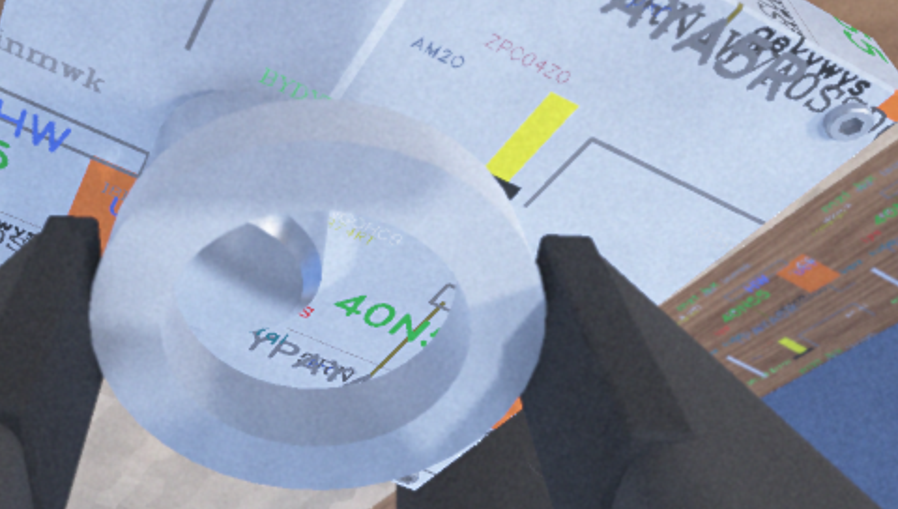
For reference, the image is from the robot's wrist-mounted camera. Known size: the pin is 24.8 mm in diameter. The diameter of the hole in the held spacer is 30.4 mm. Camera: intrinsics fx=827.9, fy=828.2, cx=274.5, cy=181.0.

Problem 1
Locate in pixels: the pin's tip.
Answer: [215, 276]

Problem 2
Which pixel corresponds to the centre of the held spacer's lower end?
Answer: [314, 285]

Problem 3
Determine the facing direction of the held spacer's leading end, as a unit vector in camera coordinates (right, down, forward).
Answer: [0.03, -0.51, 0.86]

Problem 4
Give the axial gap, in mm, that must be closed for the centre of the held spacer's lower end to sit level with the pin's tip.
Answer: 5 mm

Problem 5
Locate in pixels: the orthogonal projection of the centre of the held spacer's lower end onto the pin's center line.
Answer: [207, 307]

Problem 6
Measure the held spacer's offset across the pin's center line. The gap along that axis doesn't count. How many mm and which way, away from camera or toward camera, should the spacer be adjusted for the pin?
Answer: 7 mm away from the camera.

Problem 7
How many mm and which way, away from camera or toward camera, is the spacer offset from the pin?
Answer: 7 mm toward the camera.

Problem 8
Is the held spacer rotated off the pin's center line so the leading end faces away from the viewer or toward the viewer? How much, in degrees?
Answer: away, 11°

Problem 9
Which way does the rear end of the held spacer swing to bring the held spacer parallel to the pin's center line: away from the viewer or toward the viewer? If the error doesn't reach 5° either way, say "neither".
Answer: away
